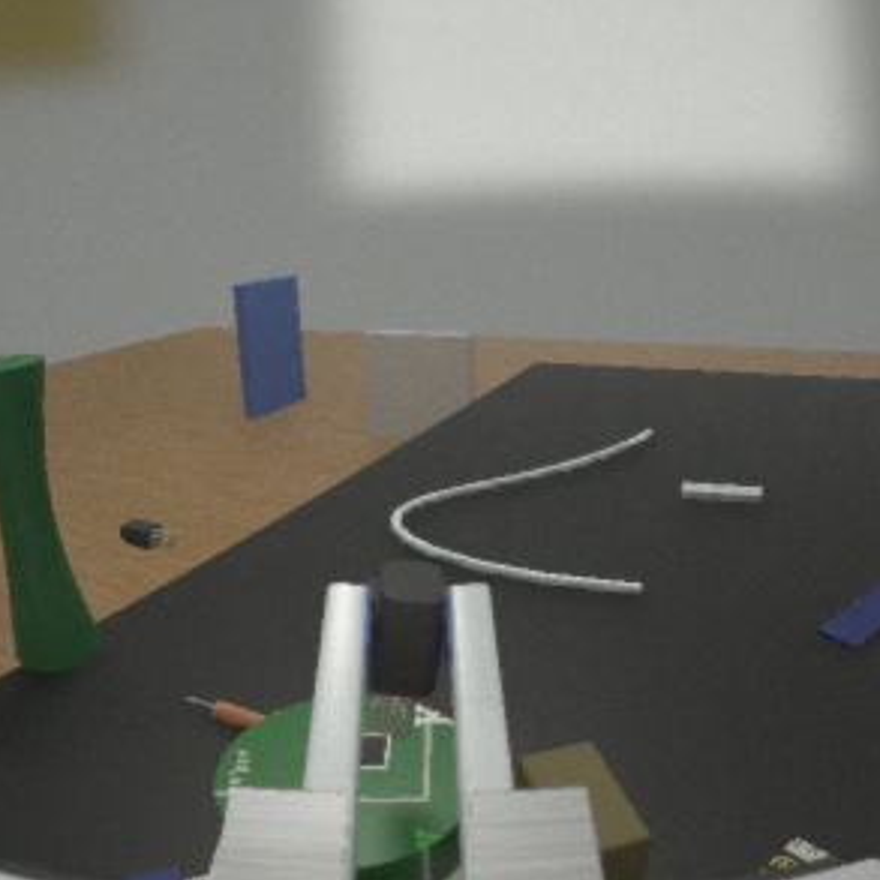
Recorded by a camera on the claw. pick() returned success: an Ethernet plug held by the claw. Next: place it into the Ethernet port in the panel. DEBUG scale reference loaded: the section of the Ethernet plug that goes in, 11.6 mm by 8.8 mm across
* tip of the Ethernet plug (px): [395, 721]
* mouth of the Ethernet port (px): [372, 751]
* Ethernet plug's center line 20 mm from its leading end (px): [404, 654]
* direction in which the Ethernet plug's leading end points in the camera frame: [-0.10, 0.96, 0.26]
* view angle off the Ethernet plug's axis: 47.1°
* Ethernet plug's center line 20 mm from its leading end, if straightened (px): [390, 650]
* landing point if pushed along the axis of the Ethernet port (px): [401, 784]
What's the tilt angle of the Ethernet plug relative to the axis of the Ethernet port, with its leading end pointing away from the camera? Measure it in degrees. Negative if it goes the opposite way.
+5.0
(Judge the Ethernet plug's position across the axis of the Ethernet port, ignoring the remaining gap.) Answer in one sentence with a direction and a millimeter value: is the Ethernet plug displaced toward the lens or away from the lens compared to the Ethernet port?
It is displaced 13.8 mm toward the lens.
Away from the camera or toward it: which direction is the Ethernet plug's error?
Toward the camera.
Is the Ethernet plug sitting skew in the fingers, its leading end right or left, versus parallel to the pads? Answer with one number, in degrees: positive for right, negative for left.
-5.6
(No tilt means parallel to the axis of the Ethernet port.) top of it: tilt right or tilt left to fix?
left
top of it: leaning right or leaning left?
right
